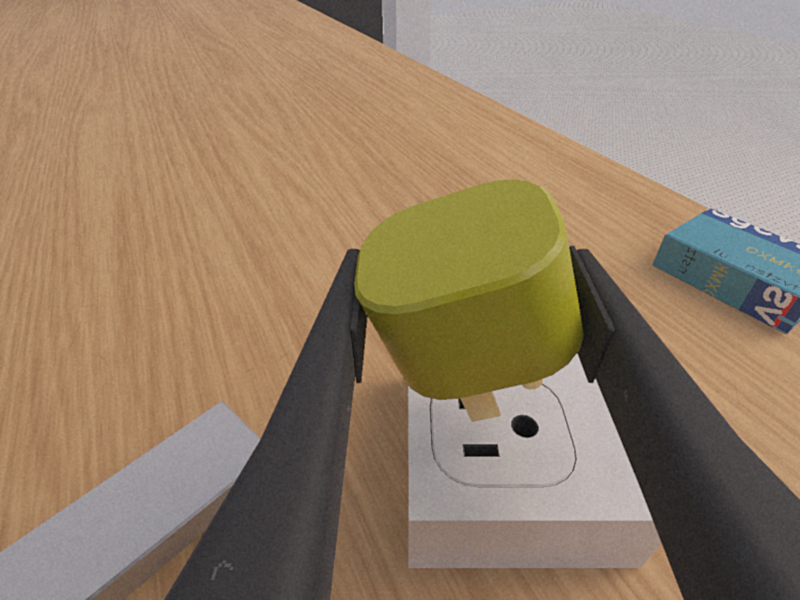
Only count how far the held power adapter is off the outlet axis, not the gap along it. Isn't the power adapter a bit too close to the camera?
No
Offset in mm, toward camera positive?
-1 mm
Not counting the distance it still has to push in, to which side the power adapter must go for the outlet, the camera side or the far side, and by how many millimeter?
To the camera side, 1 mm.
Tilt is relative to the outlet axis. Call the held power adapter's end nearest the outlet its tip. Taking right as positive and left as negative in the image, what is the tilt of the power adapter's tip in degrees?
19°
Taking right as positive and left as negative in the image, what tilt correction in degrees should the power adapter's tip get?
-19°
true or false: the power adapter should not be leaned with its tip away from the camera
true
